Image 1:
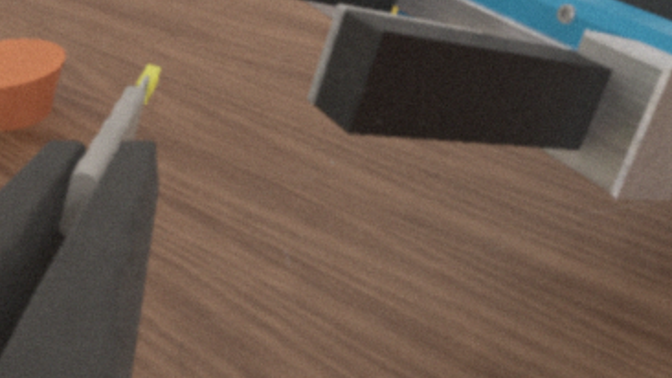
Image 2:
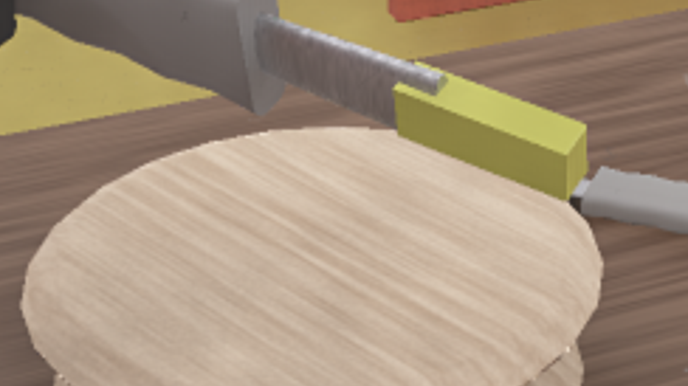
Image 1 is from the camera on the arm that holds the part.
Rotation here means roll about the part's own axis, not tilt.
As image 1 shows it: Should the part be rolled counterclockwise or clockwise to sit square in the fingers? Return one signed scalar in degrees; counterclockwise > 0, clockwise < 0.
17
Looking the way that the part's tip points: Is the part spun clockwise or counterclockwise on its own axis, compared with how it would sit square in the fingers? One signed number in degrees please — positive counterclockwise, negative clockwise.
-17
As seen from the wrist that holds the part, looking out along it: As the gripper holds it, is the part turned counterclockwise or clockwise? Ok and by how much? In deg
clockwise, 17 deg
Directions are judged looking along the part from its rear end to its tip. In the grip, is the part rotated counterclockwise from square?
no
